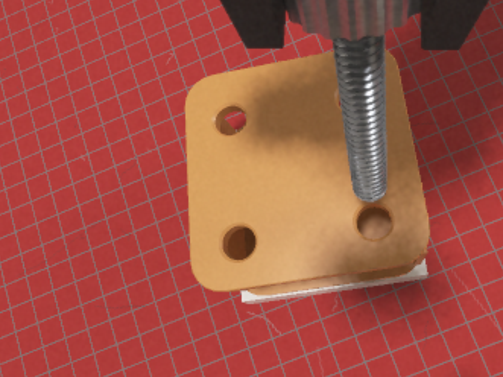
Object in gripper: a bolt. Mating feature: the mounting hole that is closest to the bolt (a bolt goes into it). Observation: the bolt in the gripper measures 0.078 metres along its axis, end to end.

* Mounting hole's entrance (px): (373, 220)
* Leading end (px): (369, 188)
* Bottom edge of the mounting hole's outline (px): (373, 238)
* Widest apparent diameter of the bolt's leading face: 34 px
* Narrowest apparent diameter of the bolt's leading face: 28 px
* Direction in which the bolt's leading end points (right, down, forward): [0.10, 0.54, 0.84]
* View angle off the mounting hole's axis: 12 degrees
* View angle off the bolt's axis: 34 degrees

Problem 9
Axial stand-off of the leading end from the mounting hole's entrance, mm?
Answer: Hard to tell when looking along the axis: roughly 0 to 14 mm. A look from the side would help.
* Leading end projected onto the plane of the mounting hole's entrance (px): (371, 196)

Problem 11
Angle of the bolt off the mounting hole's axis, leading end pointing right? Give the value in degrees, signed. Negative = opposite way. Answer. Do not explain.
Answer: -1

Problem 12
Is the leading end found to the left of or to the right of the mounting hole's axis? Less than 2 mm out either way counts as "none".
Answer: none

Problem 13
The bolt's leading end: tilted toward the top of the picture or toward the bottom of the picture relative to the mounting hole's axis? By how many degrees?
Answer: Down, 18 degrees

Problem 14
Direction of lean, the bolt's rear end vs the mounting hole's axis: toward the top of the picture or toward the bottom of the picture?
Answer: Up

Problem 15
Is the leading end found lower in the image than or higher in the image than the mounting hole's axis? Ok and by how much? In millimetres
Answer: Higher, 9 mm

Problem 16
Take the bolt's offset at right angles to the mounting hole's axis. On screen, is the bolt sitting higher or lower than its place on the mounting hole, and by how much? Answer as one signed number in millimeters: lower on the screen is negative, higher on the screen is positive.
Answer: +9 mm
